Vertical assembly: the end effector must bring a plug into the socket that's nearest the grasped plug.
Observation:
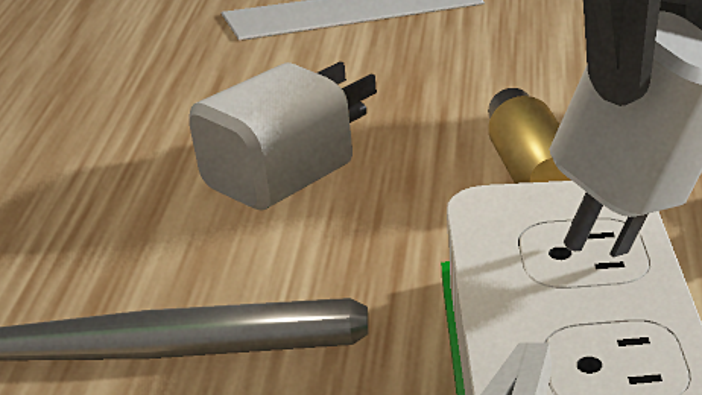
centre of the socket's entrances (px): x=584, y=251
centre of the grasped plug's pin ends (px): x=586, y=242
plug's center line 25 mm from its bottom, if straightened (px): x=590, y=151
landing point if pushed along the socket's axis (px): x=586, y=264
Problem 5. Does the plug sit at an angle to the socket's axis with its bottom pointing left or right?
left
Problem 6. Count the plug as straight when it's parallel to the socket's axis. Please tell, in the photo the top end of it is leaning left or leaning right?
right
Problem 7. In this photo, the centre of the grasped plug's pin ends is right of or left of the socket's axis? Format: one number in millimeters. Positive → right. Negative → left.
0.6
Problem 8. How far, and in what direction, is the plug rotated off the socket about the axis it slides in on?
40 degrees counterclockwise
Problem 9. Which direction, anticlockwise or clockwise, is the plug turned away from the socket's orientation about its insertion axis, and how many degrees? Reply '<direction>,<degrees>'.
anticlockwise,40
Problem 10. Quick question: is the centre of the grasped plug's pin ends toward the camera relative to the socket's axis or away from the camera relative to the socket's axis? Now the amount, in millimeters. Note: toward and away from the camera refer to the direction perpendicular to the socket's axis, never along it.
5.1 mm toward
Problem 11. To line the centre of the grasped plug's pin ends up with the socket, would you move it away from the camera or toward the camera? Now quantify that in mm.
5.1 mm away
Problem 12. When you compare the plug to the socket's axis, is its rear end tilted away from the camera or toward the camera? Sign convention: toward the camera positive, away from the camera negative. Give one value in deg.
-6
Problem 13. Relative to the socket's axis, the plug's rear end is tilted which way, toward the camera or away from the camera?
away
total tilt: 22 deg
